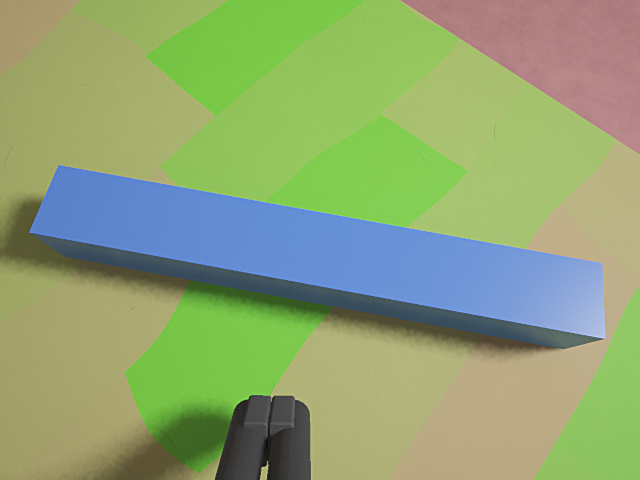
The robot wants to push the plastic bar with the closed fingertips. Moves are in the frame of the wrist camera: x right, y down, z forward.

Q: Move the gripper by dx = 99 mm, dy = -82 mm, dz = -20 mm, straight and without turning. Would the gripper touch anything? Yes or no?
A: No

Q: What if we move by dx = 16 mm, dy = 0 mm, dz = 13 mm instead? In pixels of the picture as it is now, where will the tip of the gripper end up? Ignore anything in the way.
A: [316, 402]

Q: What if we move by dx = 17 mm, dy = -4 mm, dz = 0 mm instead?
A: [321, 405]
